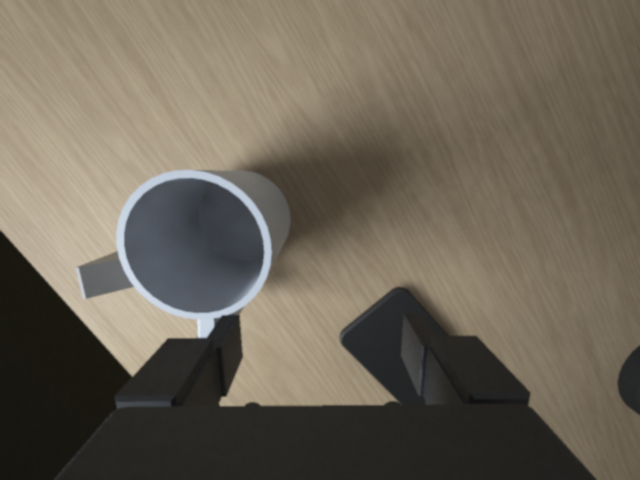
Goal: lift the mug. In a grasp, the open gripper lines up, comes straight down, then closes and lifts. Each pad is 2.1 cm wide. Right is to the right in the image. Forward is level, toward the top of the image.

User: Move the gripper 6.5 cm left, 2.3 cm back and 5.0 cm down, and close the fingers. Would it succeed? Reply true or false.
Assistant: true

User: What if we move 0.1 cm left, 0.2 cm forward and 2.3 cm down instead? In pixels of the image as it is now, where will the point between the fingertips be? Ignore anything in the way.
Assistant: (320, 308)

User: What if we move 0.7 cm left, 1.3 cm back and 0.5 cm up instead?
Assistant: (306, 368)

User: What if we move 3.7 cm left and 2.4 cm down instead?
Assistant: (251, 310)

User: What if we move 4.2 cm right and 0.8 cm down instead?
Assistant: (409, 326)
